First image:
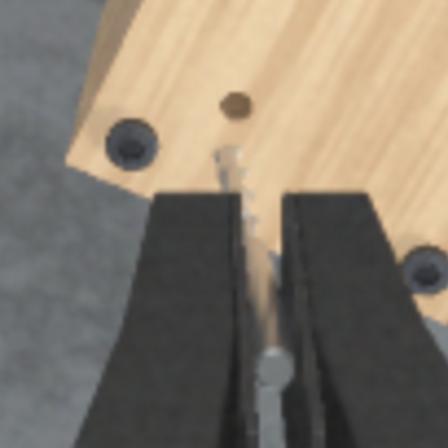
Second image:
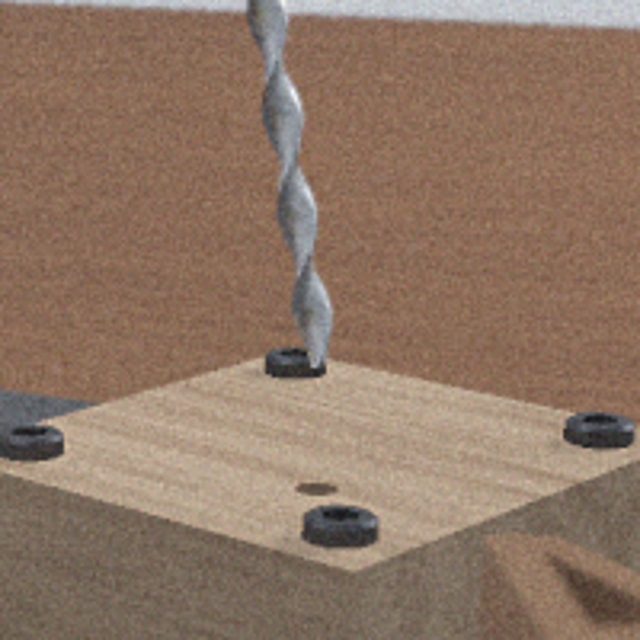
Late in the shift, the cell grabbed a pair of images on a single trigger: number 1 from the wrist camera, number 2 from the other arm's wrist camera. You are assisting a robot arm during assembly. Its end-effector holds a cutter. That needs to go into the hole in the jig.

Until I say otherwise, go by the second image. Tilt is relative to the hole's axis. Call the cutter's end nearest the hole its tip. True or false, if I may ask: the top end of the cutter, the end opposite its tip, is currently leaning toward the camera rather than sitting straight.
False

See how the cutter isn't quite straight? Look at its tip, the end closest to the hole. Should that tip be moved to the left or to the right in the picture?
Left

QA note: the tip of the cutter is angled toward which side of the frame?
Right

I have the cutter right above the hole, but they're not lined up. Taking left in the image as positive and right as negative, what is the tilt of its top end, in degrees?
10°
